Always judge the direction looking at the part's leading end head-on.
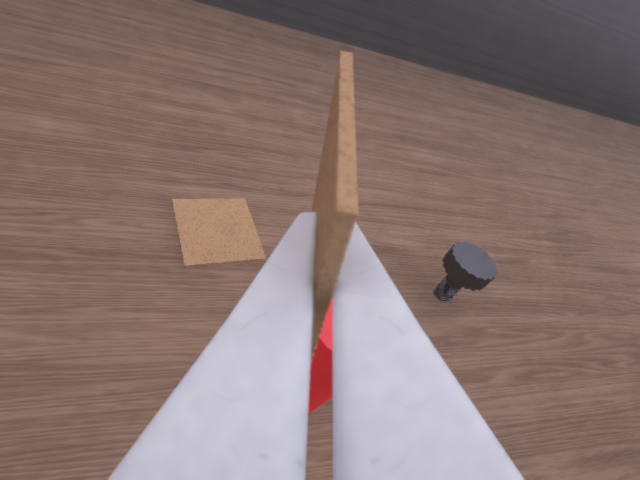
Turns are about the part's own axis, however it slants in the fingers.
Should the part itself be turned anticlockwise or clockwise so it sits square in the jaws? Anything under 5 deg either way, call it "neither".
Clockwise

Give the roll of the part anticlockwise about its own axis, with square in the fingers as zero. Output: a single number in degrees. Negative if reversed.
8
